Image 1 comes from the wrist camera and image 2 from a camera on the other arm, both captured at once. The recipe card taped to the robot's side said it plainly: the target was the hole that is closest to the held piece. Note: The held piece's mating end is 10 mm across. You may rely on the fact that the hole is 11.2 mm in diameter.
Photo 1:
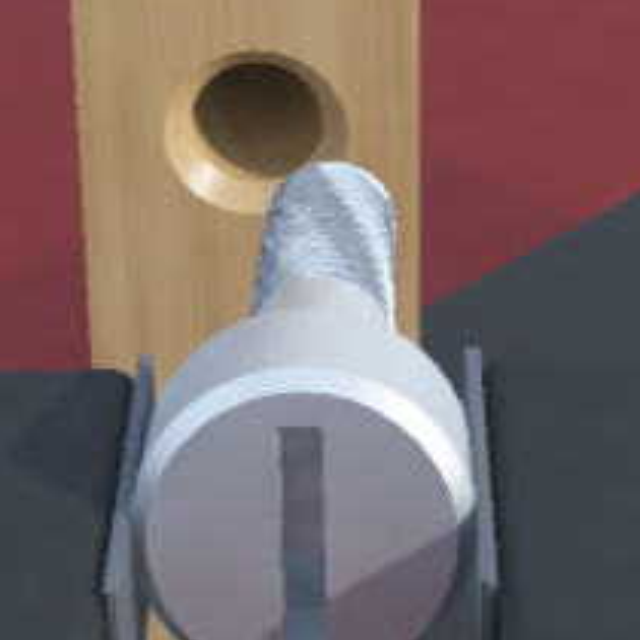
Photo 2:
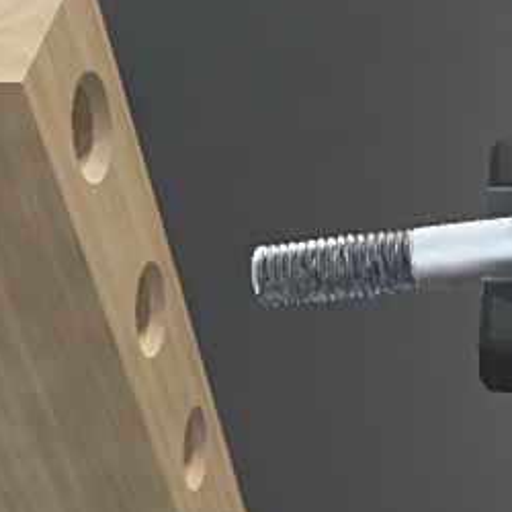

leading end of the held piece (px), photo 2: (263, 277)
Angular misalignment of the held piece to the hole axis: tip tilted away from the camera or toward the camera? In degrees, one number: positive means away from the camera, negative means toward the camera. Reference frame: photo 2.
8
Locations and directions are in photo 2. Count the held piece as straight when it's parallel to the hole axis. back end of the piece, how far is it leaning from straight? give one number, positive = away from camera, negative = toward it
-8°
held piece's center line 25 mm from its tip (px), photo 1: (320, 342)
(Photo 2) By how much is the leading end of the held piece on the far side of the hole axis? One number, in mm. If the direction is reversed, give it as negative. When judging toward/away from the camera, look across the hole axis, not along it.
4
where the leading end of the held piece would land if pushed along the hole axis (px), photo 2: (158, 275)
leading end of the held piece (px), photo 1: (331, 220)
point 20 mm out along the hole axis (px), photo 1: (244, 256)
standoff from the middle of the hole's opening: 17 mm
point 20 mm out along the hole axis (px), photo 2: (278, 311)
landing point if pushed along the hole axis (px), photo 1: (333, 120)
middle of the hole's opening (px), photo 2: (151, 309)
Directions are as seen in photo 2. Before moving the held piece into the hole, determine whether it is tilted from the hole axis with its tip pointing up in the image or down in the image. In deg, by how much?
7° down
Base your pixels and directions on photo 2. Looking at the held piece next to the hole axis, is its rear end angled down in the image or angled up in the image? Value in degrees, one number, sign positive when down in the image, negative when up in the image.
-7
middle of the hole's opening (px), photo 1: (256, 133)
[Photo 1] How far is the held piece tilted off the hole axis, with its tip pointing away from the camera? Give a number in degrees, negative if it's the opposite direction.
11
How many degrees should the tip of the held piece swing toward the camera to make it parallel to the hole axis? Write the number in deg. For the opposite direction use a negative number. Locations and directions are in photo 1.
11
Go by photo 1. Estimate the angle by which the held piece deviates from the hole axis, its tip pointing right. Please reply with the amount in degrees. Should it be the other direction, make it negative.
2
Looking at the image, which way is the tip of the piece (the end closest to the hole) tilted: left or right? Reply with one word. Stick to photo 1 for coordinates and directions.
right
